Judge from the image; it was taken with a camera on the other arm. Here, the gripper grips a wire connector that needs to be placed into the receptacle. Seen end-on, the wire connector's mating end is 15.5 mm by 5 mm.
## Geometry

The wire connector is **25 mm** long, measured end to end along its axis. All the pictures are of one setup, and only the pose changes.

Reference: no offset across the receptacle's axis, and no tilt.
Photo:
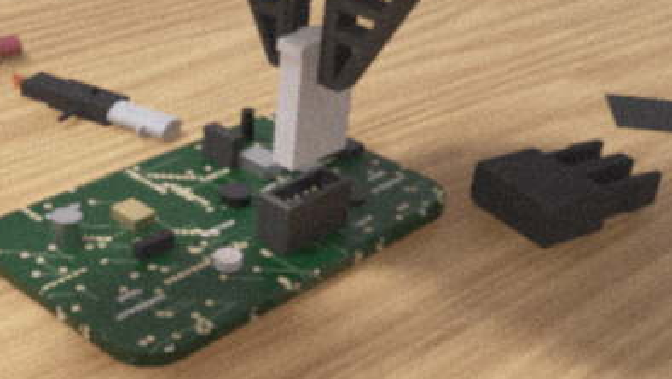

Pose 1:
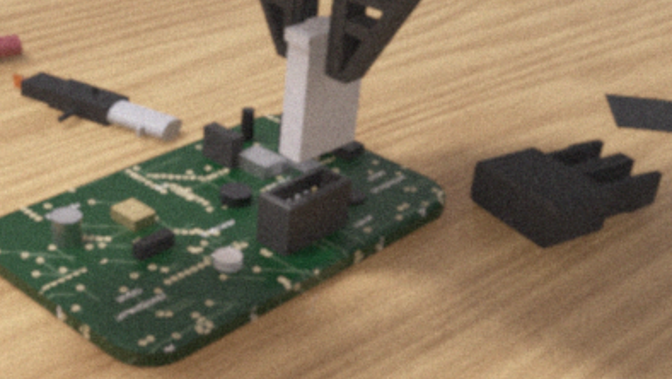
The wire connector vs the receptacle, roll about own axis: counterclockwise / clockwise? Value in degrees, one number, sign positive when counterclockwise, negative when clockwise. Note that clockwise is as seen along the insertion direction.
-2

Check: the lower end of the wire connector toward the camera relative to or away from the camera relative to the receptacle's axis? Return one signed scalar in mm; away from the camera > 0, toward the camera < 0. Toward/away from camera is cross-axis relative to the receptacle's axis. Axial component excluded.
-2

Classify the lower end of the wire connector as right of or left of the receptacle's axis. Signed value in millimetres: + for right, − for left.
1

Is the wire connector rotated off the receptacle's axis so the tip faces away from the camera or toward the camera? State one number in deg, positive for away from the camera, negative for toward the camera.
0

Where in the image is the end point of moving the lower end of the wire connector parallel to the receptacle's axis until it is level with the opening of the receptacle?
(313, 190)

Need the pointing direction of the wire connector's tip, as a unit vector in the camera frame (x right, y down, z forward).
[-0.05, 0.82, 0.56]

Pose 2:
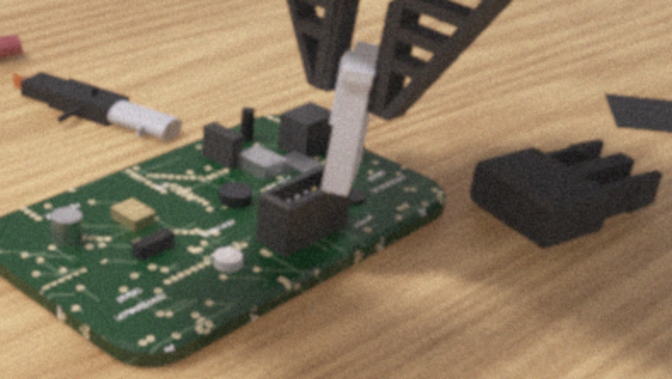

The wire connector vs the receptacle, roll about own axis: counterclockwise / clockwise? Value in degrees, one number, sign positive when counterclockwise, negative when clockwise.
30

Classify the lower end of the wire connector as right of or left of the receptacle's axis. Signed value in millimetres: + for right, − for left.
7

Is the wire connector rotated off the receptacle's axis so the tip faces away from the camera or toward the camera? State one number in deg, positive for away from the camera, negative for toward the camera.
-3

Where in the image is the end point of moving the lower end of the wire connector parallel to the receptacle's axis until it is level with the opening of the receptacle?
(339, 188)

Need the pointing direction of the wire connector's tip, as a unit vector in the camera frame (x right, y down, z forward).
[-0.13, 0.84, 0.53]

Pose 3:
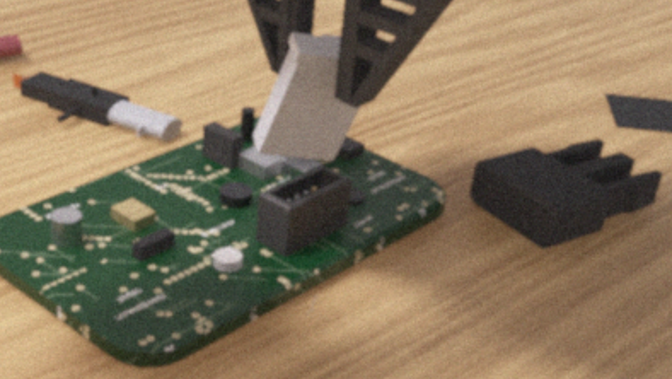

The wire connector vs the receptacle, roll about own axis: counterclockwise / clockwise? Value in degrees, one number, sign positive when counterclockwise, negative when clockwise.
-31

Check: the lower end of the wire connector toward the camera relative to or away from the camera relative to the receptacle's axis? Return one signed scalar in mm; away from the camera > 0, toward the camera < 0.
-1

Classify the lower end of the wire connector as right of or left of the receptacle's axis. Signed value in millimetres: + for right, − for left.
-3

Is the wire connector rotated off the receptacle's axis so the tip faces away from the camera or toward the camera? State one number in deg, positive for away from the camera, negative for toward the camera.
14

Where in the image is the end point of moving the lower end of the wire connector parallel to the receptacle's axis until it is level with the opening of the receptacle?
(289, 186)

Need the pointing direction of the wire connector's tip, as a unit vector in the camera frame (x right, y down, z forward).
[-0.30, 0.62, 0.73]

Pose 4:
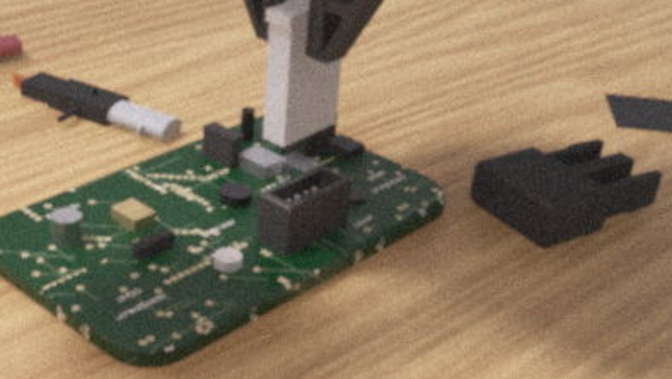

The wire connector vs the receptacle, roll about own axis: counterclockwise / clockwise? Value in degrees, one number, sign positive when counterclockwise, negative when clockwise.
3

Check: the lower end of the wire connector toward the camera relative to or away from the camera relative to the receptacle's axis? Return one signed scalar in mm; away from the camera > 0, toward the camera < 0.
-2

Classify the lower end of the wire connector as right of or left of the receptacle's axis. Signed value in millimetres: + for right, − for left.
-2

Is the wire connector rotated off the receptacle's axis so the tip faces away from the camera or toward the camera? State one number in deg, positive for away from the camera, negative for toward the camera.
-1

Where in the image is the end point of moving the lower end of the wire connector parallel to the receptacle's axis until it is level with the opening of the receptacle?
(294, 190)

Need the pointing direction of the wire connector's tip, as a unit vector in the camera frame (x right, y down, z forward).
[-0.04, 0.84, 0.55]

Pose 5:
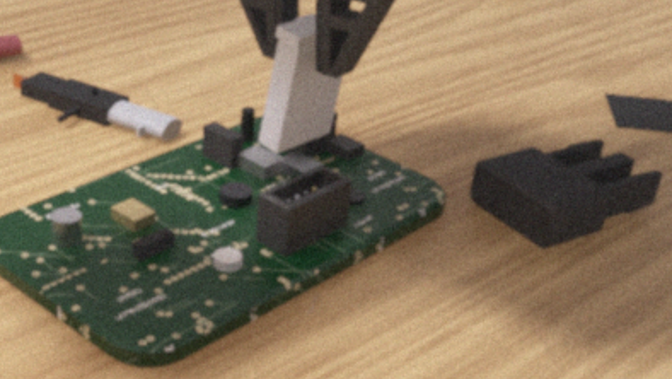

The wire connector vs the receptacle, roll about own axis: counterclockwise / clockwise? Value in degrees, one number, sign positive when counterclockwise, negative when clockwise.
0

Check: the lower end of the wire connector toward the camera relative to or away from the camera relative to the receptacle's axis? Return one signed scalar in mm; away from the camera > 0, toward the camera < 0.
6

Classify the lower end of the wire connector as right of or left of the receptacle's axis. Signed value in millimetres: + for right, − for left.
-3

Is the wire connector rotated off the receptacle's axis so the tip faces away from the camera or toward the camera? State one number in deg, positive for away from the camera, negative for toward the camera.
3

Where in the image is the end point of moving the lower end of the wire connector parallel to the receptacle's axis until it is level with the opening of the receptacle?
(291, 169)

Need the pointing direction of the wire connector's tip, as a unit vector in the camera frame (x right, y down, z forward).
[-0.16, 0.77, 0.61]

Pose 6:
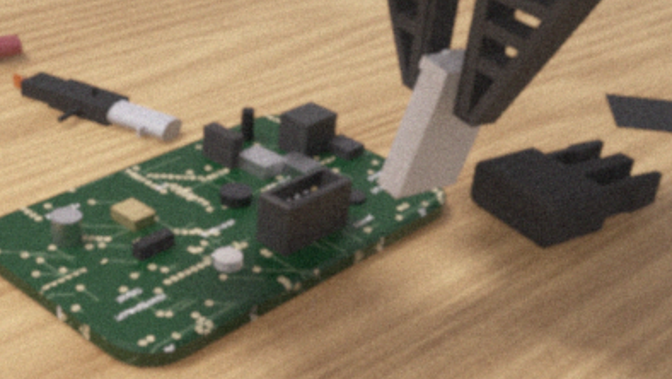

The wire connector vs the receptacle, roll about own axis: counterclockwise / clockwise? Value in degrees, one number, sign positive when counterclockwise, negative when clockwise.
-7

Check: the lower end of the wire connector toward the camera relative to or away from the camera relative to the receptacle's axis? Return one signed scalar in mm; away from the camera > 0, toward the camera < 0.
-16

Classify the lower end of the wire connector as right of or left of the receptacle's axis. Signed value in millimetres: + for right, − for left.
20

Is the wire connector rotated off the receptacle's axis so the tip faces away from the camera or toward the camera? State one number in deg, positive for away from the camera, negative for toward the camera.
2

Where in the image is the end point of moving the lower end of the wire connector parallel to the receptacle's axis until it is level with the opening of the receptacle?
(407, 240)

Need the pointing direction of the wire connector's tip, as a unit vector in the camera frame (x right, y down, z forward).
[-0.25, 0.76, 0.60]

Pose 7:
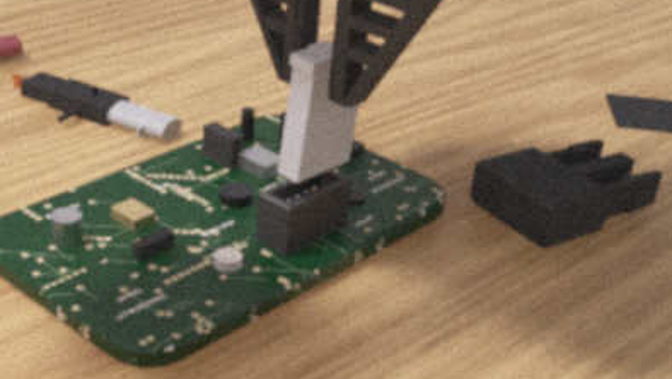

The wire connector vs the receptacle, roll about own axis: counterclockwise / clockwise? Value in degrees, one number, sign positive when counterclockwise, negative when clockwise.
0

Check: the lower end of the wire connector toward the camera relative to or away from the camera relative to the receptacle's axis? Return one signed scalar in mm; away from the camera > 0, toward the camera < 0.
1

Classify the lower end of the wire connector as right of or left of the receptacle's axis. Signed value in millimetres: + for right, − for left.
1

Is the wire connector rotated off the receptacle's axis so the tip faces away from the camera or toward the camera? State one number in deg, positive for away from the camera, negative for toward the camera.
0

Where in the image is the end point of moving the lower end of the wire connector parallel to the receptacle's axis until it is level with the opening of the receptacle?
(312, 183)

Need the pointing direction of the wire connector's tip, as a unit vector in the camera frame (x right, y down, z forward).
[-0.10, 0.81, 0.57]
